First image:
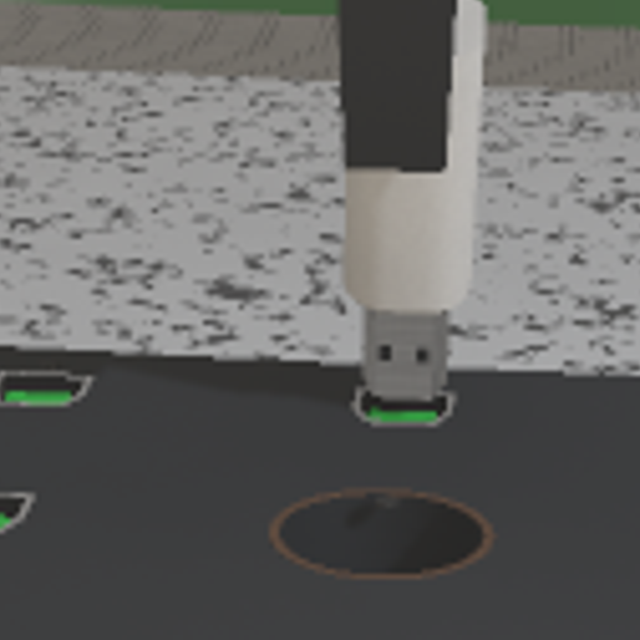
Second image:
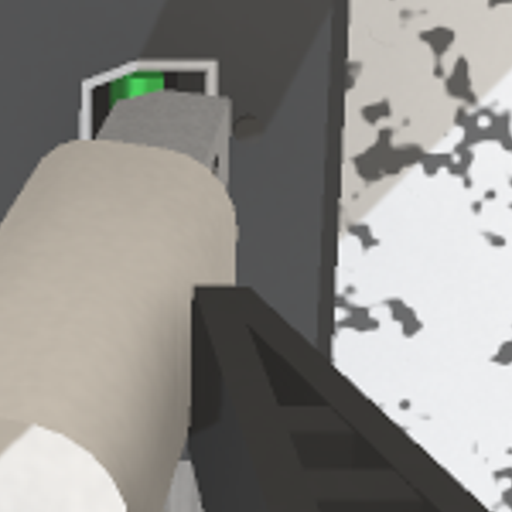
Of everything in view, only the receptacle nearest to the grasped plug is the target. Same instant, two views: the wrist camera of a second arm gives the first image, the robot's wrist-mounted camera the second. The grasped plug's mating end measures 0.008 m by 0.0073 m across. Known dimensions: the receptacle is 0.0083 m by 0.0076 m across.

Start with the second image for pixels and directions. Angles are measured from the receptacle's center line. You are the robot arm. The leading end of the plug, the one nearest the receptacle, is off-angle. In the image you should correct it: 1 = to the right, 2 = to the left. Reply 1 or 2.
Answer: 2
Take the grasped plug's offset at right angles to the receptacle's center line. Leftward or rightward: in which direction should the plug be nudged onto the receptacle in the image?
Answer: Leftward
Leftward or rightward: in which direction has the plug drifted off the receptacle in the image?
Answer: Rightward
